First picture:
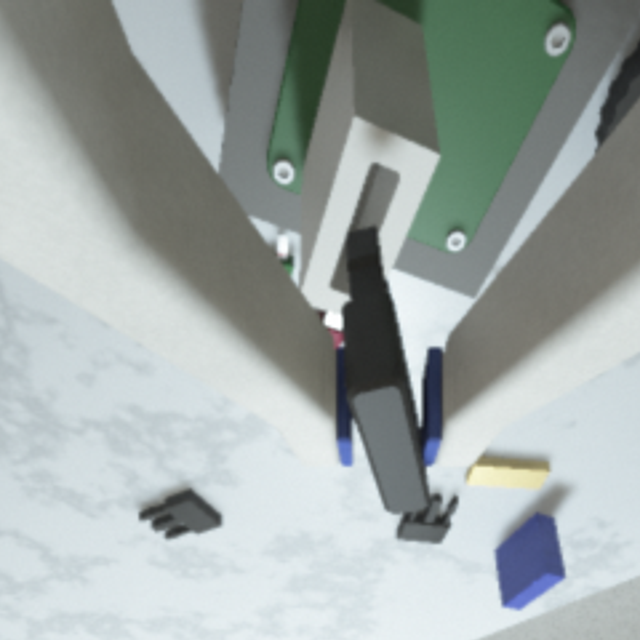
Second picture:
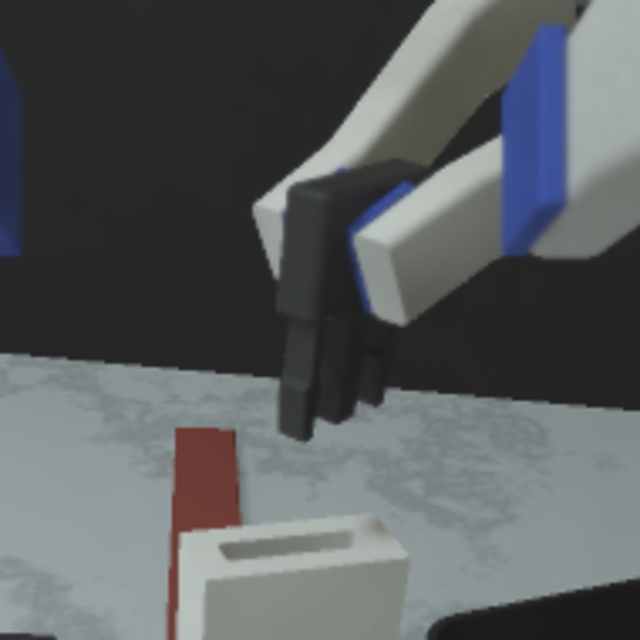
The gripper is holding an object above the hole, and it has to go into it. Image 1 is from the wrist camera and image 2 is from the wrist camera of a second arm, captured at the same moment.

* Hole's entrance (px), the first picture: [362, 235]
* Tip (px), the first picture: [375, 293]
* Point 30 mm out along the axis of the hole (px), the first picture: [365, 323]
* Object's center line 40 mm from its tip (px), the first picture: [392, 440]
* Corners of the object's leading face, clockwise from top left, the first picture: [344, 233], [376, 224], [402, 343], [374, 350]
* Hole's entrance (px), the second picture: [294, 544]
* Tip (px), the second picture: [331, 417]
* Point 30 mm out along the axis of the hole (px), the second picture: [306, 404]
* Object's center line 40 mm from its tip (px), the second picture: [360, 201]
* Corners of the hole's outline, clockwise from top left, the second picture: [216, 543], [357, 529], [371, 545], [226, 561]
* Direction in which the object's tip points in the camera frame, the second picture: [-0.08, 0.84, 0.54]
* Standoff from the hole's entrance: 2.72 cm
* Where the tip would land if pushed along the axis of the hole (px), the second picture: [319, 542]
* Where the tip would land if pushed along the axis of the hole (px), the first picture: [371, 213]
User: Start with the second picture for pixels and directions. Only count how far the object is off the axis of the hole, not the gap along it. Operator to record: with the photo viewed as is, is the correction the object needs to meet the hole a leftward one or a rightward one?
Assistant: Leftward
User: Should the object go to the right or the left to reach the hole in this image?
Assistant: The left
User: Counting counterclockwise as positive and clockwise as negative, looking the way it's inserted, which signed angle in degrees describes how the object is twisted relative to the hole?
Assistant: 34°
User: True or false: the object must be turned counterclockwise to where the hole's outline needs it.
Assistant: False
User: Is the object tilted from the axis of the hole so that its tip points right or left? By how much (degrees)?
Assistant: Left, 2°
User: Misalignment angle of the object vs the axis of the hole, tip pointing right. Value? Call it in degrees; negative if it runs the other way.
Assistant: -2
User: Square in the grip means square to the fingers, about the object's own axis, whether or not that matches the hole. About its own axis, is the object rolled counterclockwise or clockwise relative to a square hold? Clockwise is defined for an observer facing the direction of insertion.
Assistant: Counterclockwise
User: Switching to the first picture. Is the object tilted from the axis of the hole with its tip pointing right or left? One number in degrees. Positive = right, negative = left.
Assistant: -2
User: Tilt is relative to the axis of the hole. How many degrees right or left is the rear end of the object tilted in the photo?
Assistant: 2° right.
